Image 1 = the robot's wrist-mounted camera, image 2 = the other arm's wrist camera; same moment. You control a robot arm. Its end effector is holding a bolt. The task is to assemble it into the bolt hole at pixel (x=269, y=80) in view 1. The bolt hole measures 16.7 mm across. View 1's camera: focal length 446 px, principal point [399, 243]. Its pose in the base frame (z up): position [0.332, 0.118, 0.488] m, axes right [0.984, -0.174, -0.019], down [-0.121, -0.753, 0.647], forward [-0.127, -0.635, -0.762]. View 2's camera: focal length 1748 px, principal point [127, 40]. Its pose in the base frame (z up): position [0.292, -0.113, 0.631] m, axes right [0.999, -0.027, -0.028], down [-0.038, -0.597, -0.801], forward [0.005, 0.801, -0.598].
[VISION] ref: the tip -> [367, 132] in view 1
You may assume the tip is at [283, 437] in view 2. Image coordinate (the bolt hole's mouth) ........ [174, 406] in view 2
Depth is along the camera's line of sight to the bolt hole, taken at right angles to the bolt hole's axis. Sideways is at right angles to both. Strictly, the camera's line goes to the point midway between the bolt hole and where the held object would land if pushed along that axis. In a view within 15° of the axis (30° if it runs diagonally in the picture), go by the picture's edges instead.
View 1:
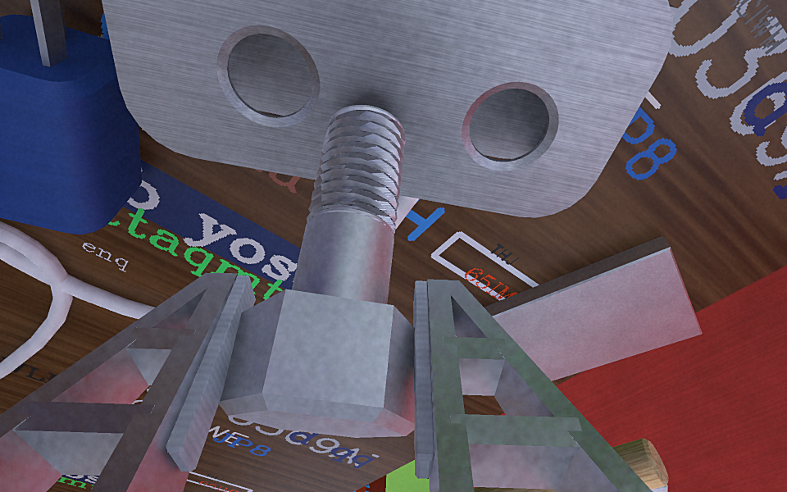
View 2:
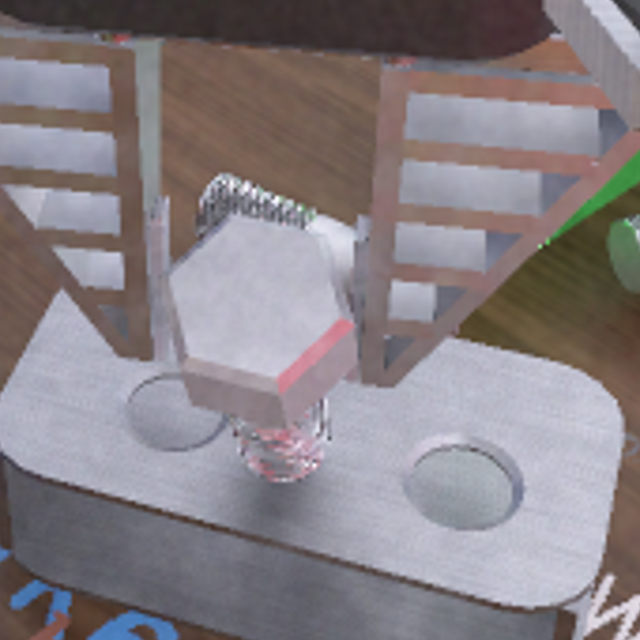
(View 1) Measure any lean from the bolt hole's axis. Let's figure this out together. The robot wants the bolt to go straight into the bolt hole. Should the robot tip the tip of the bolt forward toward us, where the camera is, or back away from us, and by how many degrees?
Back away from us, 20.3 degrees.
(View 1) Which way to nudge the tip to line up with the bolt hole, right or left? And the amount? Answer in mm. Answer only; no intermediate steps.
left, 21.1 mm
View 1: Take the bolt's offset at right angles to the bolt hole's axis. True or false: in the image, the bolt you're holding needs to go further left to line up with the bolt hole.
True
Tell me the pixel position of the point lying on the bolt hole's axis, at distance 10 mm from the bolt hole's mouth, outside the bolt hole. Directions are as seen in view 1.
[255, 100]
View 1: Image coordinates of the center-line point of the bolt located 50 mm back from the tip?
[325, 387]
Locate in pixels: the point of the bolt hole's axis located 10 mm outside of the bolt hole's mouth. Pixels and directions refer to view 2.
[173, 366]
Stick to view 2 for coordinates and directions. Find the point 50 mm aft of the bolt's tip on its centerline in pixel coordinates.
[257, 312]
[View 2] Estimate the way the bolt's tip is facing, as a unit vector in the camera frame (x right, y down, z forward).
[0.15, 0.54, 0.83]
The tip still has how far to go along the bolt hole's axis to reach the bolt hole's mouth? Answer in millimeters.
4.8 mm
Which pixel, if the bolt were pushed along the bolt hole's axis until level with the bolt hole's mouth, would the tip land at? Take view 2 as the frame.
[282, 456]
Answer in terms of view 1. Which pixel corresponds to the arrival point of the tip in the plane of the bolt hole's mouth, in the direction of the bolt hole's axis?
[368, 121]
